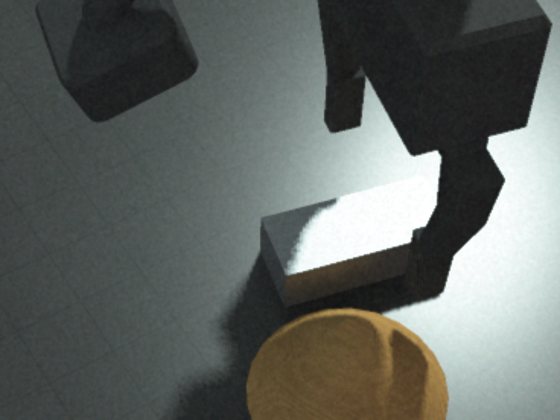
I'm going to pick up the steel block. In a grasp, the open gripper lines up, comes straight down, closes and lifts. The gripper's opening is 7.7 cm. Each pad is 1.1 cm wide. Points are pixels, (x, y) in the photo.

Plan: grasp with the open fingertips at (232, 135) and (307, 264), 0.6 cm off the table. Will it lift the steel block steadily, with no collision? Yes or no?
No
